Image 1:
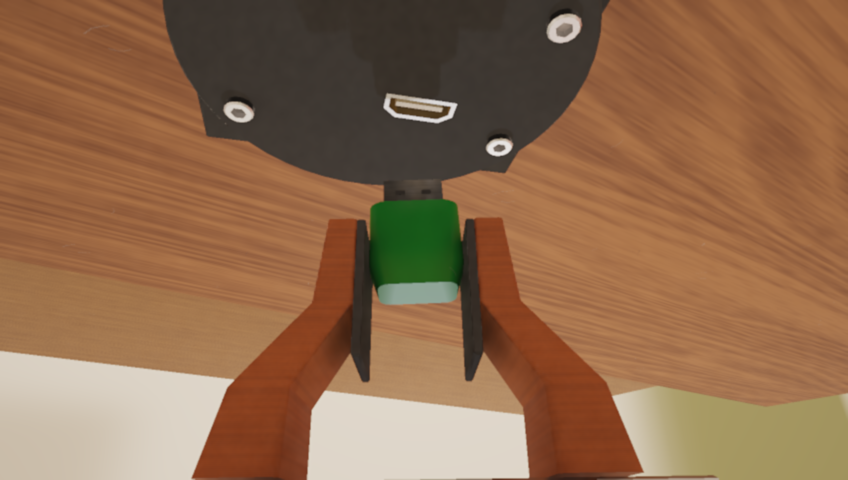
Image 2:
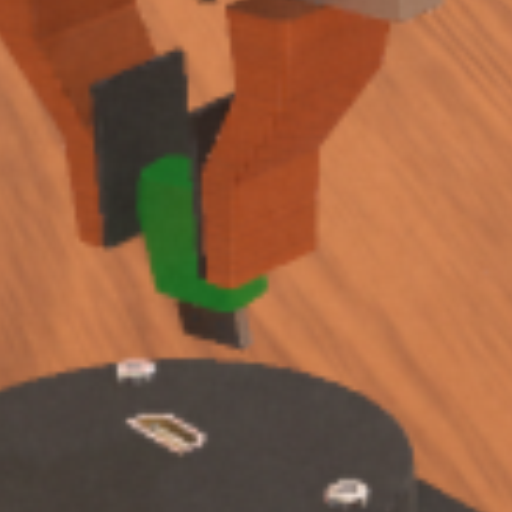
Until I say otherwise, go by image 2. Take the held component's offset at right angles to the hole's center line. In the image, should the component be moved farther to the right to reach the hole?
No
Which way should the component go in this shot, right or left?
It should go left.
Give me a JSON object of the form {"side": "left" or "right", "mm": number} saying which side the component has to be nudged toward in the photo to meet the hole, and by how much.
{"side": "left", "mm": 10}
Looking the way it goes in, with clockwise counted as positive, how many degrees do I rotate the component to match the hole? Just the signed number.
+12
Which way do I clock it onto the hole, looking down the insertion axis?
Clockwise
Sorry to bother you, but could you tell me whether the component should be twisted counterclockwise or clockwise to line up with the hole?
Clockwise
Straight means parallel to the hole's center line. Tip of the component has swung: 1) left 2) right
2
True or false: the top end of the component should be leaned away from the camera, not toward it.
True
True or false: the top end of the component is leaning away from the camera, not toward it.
False
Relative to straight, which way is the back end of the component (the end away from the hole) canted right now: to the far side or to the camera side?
Camera side
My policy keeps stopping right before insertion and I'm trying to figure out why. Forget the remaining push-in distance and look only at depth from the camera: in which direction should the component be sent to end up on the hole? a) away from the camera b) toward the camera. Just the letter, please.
b
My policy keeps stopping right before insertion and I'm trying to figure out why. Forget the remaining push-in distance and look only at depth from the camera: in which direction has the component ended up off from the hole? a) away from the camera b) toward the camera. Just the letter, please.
a
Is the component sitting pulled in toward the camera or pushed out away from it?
Pushed out away from the camera, 7 mm.
